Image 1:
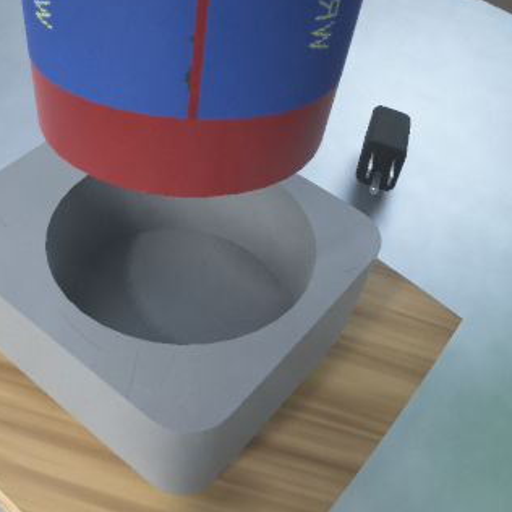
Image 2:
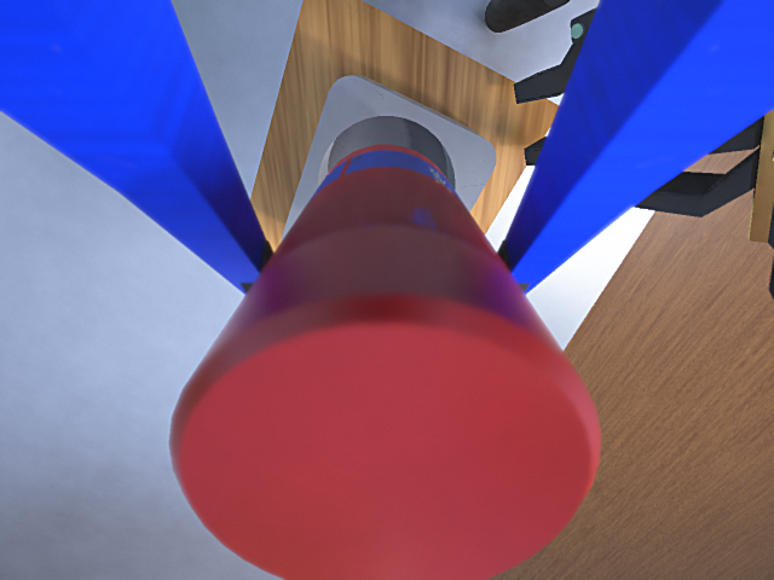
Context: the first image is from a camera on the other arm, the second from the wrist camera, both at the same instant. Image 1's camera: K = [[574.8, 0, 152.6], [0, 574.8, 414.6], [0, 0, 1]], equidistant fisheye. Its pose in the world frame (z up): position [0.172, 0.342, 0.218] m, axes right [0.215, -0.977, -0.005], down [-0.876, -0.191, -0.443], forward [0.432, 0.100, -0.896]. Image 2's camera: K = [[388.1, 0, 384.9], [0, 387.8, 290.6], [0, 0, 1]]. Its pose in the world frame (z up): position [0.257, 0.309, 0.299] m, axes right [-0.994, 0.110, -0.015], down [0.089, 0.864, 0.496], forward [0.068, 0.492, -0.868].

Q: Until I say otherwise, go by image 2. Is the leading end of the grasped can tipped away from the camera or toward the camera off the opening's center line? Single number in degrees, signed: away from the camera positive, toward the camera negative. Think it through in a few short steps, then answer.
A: Leading end at [385, 216]
50 mm back along its center line: [385, 272]
If it were straight, that would be at [382, 278]
The difference has a component of 6.1 px toward the camera
At about 3.31 px/mm, that's 6.1 / 3.31 = 1.8 mm
Its back end leans asin(1.8 / 50) = 2° that way, so its leading end points away from the camera
Final answer: 2

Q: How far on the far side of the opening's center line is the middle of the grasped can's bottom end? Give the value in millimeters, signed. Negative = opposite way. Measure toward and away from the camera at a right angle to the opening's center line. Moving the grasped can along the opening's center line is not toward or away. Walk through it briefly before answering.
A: Image 2: leading end at [385, 216], opening at [386, 190]
Image 1: leading end at [181, 110], opening at [181, 231]
Let g be the gap along the axis, d the offset away from image 2's camera, and s the offset to the right in image 2
s ≈ 0.0 mm
In image 2 it looks 9.8 mm out along the axis: 0.26 g + 0.96 d = 9.8
In image 1 it looks 23.3 mm out along the axis: 0.7 g + 0.21 d - 0.68 s = 23.3
Solving: g = 32.9 mm, d = 1.3 mm
Final answer: 1.3
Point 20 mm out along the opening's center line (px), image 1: [185, 163]
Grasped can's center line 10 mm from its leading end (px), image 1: [184, 66]
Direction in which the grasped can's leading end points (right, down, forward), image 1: [-0.02, 0.42, 0.91]
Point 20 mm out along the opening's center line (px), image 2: [385, 203]
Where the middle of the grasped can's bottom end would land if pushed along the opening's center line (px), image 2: [386, 193]
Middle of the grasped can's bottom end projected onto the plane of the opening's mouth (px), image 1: [176, 230]
